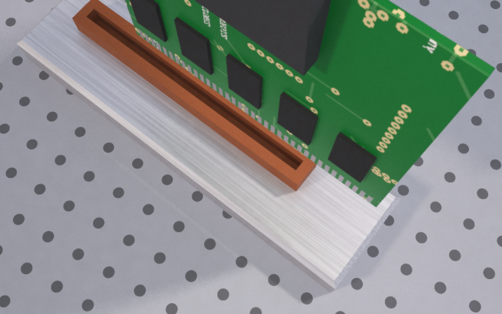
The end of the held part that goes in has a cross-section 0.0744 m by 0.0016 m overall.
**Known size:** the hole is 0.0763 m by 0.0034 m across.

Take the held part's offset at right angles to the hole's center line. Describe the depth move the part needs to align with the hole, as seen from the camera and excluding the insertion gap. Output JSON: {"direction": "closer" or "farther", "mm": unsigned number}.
{"direction": "farther", "mm": 17.4}
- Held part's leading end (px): [252, 114]
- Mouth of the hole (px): [190, 85]
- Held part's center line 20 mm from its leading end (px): [252, 75]
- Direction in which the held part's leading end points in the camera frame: [0.00, 0.30, 0.95]
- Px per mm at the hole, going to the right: 3.6
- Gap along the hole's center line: 14.5 mm
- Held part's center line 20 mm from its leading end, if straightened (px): [252, 75]
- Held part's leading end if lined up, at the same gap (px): [184, 59]
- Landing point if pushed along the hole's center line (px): [252, 136]
